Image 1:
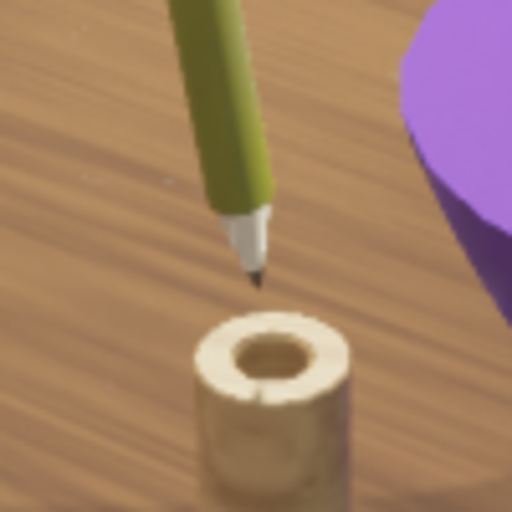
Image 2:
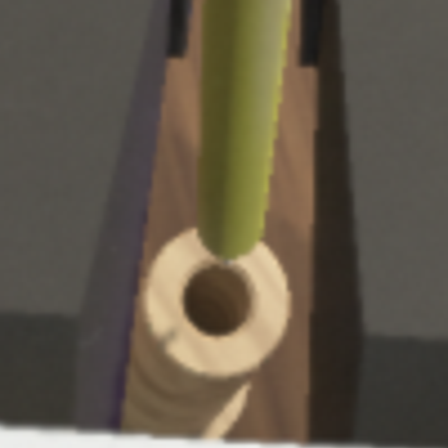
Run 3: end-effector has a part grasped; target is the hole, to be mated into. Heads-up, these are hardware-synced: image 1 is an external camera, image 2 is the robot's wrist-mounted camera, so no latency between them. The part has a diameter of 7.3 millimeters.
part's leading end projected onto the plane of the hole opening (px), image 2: x=214, y=282
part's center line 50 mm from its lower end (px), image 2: x=239, y=94
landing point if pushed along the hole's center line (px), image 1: x=258, y=350
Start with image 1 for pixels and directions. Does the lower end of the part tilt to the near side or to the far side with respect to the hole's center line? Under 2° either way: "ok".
far side
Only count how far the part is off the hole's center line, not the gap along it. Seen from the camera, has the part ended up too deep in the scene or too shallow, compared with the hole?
Too deep
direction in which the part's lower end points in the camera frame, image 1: [0.22, 0.69, 0.69]
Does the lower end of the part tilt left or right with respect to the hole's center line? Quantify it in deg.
right, 8°
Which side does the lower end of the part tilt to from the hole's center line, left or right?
right
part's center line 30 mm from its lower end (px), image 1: x=215, y=66
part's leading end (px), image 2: x=227, y=262
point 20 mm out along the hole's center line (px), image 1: x=271, y=204
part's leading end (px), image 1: x=258, y=287
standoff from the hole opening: 0.008 m
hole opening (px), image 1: x=272, y=356
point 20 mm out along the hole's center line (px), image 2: x=250, y=250
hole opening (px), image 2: x=217, y=299
